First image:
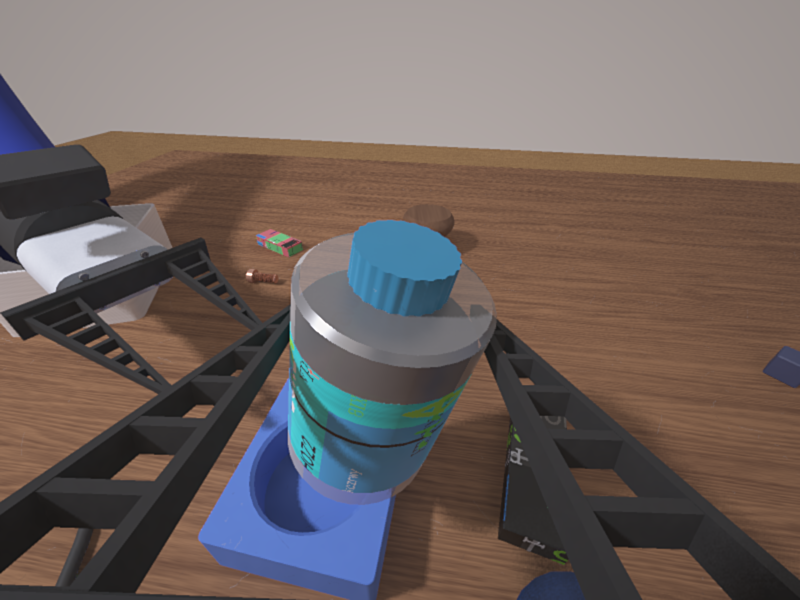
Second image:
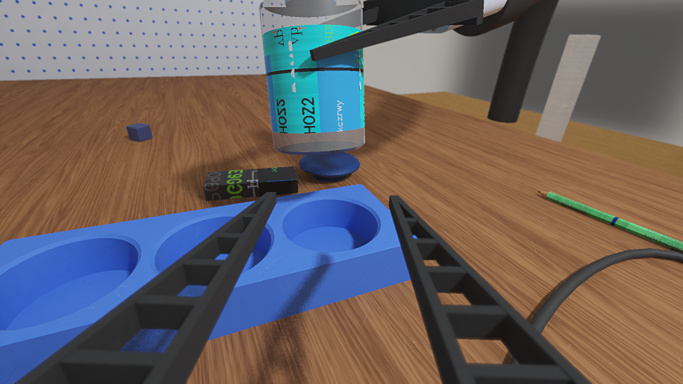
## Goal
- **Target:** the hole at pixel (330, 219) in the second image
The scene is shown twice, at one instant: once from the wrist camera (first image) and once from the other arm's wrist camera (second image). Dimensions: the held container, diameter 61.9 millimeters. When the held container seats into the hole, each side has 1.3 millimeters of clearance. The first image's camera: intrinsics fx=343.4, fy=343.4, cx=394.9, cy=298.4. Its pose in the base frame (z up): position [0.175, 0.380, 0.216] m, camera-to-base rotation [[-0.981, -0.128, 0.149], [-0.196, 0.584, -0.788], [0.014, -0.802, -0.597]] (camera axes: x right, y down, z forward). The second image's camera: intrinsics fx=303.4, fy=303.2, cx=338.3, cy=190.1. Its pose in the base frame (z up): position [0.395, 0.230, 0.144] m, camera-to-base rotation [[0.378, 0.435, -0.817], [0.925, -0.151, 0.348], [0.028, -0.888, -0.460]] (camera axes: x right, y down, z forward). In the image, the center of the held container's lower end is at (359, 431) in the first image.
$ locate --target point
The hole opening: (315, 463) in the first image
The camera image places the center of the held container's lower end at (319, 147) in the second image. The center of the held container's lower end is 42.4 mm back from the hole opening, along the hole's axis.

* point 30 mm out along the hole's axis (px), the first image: (308, 432)
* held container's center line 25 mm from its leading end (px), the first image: (367, 400)
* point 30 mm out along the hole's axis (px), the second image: (330, 179)
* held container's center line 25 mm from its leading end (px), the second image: (317, 109)
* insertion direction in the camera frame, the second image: [-0.03, 0.89, 0.46]
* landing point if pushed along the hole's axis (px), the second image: (320, 200)
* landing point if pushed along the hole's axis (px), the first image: (363, 477)
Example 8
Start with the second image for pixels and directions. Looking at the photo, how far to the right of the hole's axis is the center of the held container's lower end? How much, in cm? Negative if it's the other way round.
-0.74
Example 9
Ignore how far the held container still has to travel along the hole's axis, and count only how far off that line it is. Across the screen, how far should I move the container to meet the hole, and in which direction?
7.4 mm to the right
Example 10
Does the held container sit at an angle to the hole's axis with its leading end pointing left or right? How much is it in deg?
right, 4°
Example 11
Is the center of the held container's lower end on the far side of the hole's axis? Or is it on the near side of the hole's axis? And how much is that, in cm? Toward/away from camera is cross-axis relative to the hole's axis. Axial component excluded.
far side, 2.63 cm
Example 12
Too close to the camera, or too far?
Too far.
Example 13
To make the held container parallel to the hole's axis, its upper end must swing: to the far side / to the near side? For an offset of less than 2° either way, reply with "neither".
near side
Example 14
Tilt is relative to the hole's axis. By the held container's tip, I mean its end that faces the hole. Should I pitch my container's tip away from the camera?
Yes.
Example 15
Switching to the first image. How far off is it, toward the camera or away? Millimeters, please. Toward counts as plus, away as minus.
+14.6 mm
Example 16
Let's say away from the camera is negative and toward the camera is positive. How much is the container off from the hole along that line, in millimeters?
+14.6 mm
